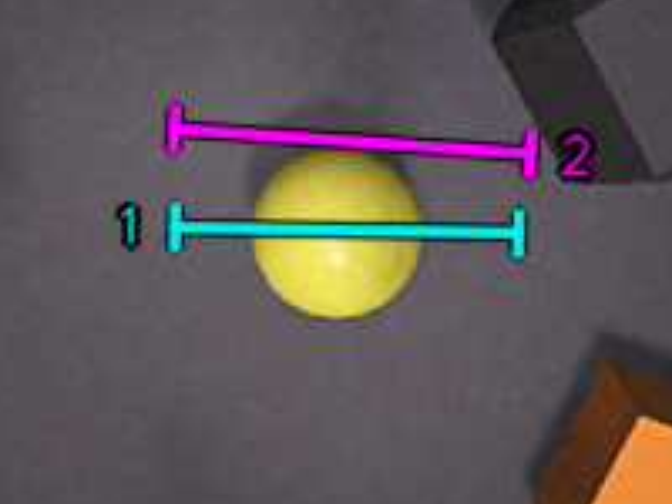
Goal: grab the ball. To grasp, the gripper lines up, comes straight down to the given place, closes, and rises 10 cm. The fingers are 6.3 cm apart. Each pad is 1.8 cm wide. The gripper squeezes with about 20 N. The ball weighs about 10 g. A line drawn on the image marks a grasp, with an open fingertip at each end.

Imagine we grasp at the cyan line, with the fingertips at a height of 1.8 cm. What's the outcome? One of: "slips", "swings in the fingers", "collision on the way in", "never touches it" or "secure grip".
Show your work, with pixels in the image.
Open fingertips: [175, 227] and [518, 233]
Way in: clear.
The fingers overlap it by 1.4 cm from their tips.
Width at the pads: 3.1 cm
Once gripped, the pads press on it about 10° from head-on.
Weight: about 10 g
Center of mass: [336, 231], 0.1 cm horizontally from the middle of where it's gripped
The pads can hold that.
Answer: secure grip
